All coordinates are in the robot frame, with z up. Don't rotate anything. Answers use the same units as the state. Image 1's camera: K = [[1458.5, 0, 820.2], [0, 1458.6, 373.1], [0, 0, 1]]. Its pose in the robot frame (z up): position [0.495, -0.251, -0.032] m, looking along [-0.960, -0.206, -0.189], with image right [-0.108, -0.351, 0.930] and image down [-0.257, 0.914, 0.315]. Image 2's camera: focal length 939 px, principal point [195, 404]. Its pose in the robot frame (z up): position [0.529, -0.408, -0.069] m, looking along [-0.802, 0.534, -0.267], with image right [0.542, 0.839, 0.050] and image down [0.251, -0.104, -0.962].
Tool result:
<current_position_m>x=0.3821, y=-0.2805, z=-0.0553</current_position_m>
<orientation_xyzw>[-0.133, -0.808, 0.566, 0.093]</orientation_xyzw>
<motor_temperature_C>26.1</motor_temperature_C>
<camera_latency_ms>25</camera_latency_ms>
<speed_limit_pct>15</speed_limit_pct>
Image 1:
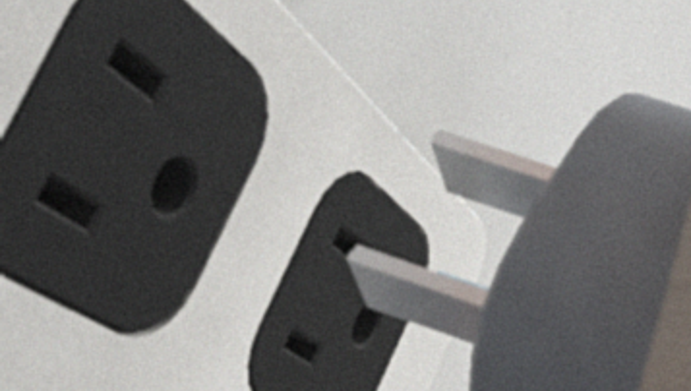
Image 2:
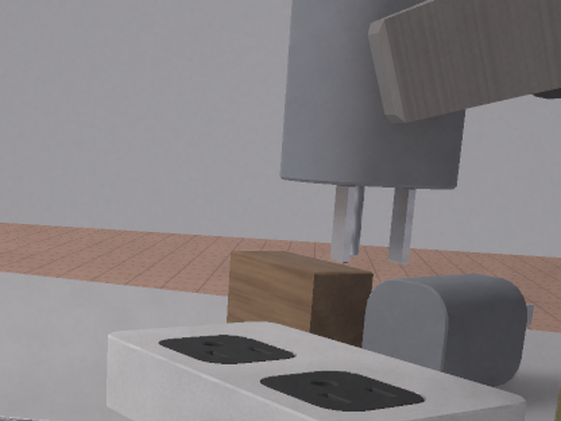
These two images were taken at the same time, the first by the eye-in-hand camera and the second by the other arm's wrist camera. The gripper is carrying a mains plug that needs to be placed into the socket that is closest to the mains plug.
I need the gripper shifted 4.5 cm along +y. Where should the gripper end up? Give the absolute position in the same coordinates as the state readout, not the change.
x=0.3821, y=-0.2355, z=-0.0553
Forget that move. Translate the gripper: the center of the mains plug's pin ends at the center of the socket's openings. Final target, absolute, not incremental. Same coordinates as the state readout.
x=0.3809, y=-0.2806, z=-0.0834
